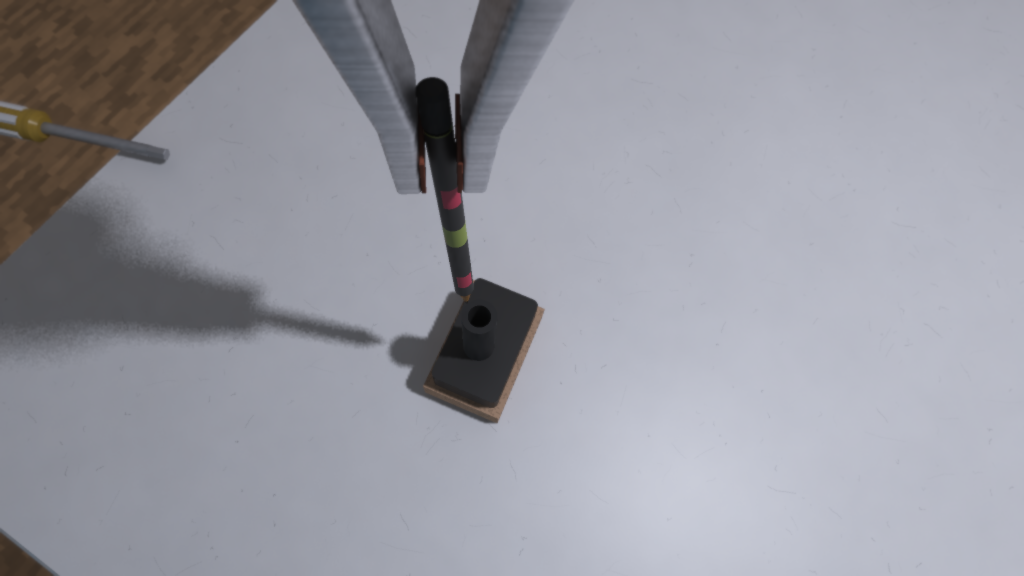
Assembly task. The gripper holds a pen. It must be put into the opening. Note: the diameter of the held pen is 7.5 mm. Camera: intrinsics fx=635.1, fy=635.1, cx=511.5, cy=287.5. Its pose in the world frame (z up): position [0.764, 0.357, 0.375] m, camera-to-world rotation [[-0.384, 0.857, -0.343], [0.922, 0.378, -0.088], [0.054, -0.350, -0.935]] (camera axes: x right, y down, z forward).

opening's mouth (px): x=479, y=316
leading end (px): x=466, y=302
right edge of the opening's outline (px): x=491, y=316
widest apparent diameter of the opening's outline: 23 px
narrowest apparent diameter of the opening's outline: 22 px
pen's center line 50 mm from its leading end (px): x=457, y=248
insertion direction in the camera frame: [-0.05, 0.35, 0.94]
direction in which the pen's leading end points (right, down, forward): [-0.01, 0.39, 0.92]
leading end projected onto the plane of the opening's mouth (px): x=466, y=309
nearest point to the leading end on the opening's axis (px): x=479, y=310
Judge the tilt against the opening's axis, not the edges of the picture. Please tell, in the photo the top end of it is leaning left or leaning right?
left
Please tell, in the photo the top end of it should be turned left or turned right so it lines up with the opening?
right
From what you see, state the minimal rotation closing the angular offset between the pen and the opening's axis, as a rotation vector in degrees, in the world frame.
[-3, 1, 0]
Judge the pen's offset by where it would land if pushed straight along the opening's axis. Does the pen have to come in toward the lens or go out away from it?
in
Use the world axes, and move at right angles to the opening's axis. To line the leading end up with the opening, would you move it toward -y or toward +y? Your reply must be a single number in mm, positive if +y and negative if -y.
6.2
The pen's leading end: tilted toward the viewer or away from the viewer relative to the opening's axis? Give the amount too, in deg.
toward, 2.4°
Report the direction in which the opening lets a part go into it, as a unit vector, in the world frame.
[0.00, 0.00, -1.00]
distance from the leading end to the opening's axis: 6.2 mm
